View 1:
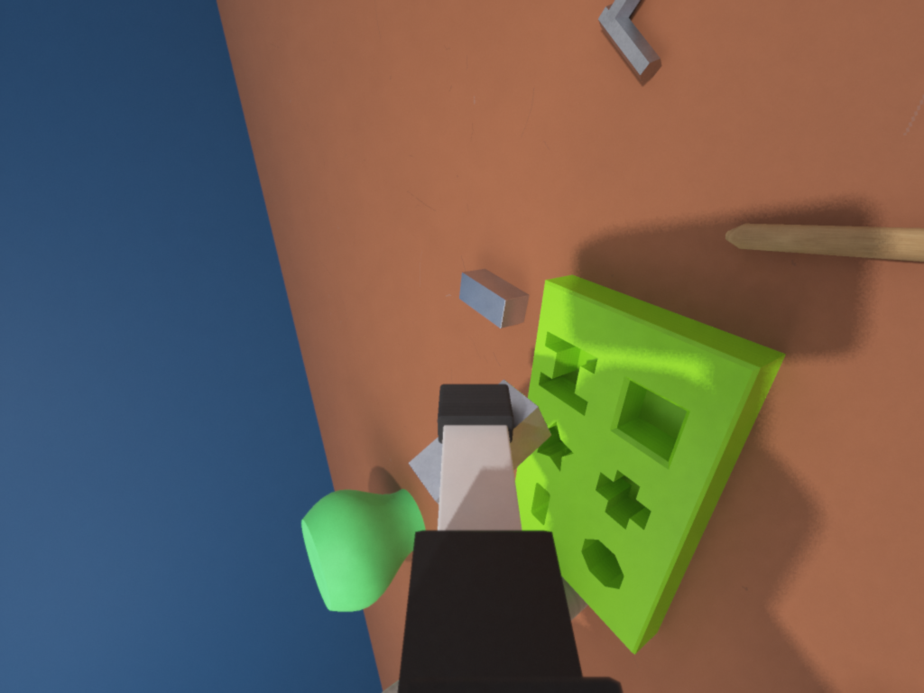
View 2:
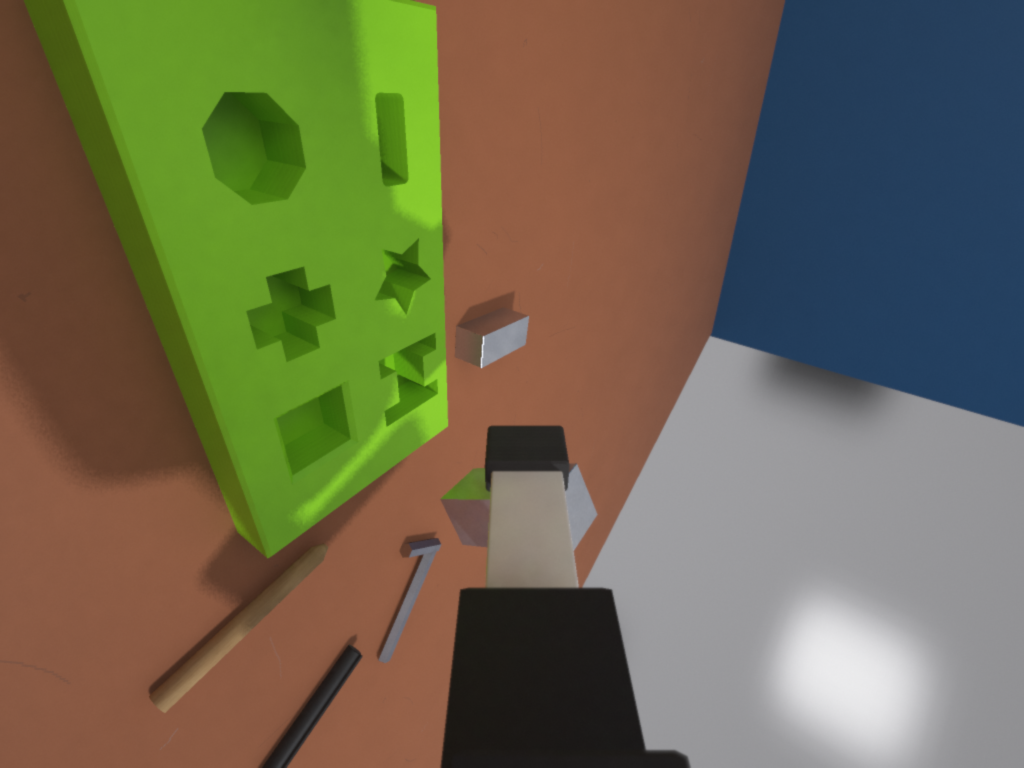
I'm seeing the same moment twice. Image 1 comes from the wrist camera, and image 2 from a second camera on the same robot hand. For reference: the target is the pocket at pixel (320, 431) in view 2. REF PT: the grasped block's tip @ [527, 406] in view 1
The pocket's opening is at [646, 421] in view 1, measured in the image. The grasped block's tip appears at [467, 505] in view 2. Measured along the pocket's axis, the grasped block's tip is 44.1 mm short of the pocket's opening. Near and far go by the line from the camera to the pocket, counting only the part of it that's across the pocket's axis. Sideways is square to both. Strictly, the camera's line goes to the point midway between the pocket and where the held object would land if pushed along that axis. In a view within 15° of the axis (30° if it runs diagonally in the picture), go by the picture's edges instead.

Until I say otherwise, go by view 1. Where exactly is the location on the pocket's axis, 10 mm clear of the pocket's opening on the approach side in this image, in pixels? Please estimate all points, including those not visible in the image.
[627, 431]
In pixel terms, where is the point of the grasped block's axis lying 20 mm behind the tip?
[476, 453]
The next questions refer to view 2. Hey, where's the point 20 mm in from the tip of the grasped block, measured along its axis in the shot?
[521, 506]
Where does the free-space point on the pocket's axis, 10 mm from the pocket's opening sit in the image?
[343, 445]
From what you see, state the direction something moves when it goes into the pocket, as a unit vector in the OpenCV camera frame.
[-0.82, -0.34, 0.45]
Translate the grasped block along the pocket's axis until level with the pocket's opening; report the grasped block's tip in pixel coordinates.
[362, 443]
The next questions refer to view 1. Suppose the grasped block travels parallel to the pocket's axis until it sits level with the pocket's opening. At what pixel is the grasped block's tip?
[621, 369]
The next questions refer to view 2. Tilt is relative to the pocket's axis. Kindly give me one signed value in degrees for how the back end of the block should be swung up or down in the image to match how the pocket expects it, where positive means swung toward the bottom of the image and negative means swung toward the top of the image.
+18.7°
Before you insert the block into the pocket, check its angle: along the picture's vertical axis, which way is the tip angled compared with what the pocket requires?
Down
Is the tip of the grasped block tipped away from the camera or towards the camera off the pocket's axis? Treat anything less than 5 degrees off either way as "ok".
Away
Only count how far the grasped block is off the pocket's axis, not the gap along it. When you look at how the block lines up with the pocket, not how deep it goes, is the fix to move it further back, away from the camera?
No
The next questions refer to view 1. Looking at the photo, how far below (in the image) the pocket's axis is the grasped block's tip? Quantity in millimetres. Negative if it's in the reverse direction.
-19.0
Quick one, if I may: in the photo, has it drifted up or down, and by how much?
Up, 19.0 mm
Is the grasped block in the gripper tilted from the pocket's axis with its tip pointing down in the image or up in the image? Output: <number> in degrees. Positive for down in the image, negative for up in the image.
-17.5
